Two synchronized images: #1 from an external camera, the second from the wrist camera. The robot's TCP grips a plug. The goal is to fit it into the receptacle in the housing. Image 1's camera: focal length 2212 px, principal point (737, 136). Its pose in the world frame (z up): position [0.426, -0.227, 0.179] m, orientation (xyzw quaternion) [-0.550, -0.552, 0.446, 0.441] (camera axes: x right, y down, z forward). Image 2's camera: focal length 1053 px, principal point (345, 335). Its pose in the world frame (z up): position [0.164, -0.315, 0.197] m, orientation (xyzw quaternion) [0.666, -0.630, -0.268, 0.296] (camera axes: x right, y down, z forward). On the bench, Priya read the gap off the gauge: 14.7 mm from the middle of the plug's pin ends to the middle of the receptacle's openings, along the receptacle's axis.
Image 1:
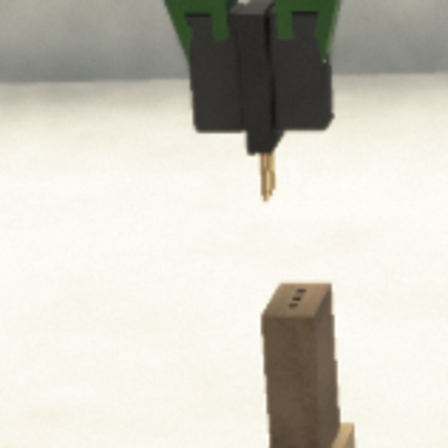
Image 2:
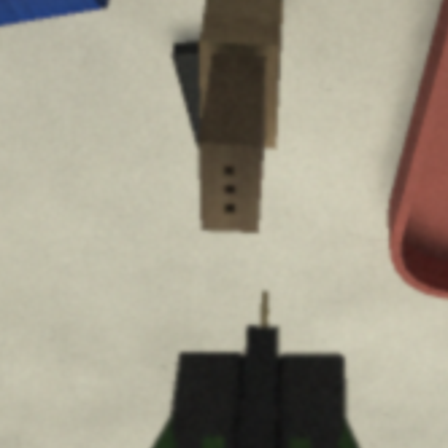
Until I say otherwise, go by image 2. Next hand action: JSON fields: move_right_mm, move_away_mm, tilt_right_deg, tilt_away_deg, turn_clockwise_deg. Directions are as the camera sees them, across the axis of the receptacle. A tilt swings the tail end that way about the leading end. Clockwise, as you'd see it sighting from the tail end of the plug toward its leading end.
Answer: {"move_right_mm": -6.9, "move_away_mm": -11.2, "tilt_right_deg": 0, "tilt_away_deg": 0, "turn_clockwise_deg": 2}
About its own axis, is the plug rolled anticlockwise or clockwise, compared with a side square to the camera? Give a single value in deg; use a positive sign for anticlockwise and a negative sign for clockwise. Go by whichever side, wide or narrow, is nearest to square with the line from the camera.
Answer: 3
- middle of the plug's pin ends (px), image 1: (269, 195)
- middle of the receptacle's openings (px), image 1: (296, 298)
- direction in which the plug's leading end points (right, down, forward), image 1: [0.00, 0.96, 0.29]
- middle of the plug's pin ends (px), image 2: (265, 311)
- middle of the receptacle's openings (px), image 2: (229, 189)
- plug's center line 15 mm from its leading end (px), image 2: (261, 382)
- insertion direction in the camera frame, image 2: [-0.02, -0.68, 0.74]
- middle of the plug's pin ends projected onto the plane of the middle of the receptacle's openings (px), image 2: (269, 251)
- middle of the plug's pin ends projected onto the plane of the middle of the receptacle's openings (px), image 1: (274, 274)
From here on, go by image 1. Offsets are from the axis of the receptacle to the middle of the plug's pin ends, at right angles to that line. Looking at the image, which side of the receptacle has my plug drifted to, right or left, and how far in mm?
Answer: Left, 3.4 mm
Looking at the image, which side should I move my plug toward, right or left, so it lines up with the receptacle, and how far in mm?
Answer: Right, 3.4 mm
